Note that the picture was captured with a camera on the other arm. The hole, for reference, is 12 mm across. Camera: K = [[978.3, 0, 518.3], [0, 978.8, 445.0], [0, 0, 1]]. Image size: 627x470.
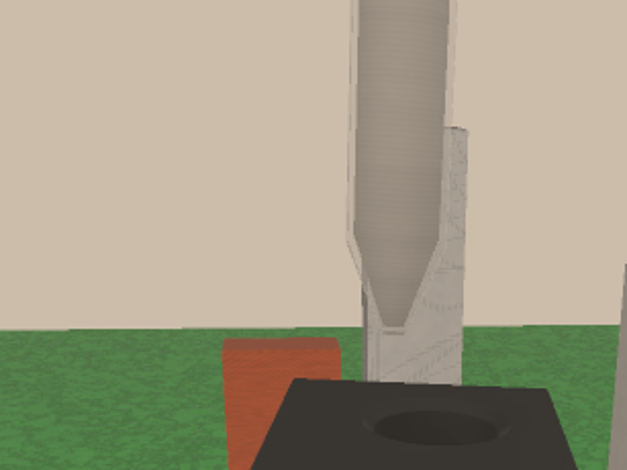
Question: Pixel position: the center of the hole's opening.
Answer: (436, 419)
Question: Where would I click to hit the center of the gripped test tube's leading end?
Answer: (393, 333)
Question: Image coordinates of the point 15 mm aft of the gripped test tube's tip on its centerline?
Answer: (398, 184)
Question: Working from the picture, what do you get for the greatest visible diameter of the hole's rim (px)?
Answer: 127 px
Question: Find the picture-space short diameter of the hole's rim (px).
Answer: 41 px
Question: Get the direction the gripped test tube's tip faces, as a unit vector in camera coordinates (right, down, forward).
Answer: [-0.07, 0.96, 0.27]
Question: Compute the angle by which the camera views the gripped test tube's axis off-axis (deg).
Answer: 80 deg
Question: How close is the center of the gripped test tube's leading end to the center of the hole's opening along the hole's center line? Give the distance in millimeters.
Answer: 5.1 mm
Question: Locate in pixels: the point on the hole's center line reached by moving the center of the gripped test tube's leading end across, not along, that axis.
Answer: (438, 367)
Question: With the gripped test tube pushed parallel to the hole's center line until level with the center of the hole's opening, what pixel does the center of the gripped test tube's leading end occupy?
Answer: (391, 380)
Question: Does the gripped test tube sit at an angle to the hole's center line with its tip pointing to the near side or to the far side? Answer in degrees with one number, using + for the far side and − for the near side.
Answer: -4
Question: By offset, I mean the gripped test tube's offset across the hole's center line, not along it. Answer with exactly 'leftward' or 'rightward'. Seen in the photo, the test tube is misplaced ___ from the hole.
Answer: leftward
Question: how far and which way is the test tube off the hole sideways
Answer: 4.6 mm left
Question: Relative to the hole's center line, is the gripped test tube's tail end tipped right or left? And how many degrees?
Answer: 0 deg
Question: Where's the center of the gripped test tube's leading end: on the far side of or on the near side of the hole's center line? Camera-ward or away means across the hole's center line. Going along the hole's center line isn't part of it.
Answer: Far side
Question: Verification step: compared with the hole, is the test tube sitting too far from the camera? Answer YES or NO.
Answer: YES
